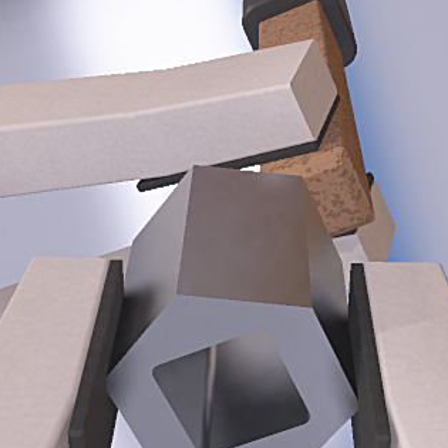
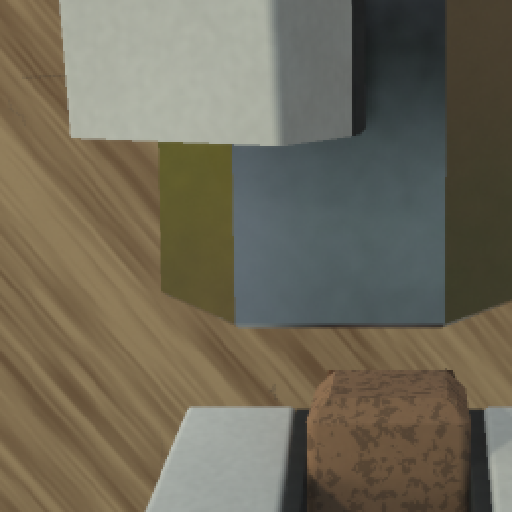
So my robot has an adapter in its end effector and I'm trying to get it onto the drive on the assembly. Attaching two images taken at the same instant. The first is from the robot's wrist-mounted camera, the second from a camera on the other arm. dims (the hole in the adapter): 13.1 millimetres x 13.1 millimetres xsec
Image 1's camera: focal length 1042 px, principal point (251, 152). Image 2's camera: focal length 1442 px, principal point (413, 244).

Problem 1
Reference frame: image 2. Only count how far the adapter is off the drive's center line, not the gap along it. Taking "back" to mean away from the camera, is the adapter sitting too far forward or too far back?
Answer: too far forward
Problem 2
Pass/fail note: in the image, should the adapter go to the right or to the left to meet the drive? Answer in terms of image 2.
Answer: To the right
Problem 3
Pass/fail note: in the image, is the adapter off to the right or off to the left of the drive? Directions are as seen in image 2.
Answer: Off to the left
